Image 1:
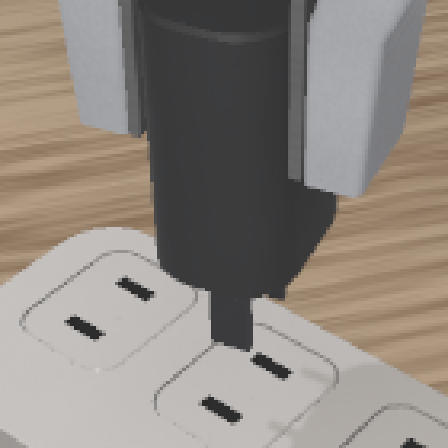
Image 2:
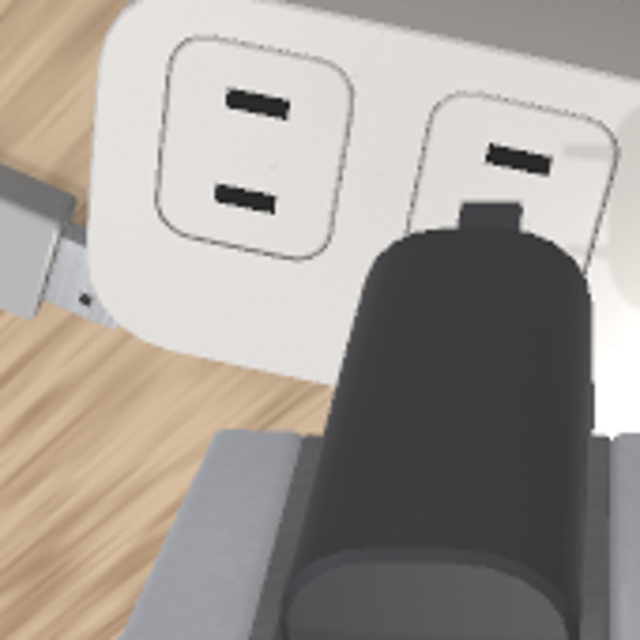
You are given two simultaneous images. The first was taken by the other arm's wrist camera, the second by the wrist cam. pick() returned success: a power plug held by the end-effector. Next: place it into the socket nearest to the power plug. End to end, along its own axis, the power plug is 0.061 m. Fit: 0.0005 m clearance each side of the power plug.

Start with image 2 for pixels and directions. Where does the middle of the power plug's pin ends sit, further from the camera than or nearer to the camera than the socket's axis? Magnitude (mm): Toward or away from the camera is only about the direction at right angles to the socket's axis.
2 mm nearer
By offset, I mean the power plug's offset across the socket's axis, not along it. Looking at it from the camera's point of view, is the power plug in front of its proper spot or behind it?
front
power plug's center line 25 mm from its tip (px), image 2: [474, 401]
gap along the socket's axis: 14 mm
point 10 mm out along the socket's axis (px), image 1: [245, 343]
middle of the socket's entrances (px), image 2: [507, 207]
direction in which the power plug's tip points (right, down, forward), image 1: [0.04, 0.70, 0.71]
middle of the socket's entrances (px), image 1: [246, 387]
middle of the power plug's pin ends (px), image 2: [495, 256]
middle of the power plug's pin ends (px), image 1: [249, 319]
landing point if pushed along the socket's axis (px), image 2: [504, 193]
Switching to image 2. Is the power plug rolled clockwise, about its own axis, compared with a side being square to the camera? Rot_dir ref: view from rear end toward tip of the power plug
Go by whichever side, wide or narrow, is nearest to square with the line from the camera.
no
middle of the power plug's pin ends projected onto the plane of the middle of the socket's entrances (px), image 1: [250, 380]
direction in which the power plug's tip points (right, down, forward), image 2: [0.01, -0.55, 0.84]
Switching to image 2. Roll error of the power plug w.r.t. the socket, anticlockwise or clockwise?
anticlockwise
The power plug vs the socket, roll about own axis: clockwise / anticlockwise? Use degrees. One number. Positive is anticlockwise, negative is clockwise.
+15
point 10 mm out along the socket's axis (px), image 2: [500, 253]
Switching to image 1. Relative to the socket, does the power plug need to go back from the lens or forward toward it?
Forward toward the lens, 2 mm.
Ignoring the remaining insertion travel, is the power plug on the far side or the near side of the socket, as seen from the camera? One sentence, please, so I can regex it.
It is on the far side.
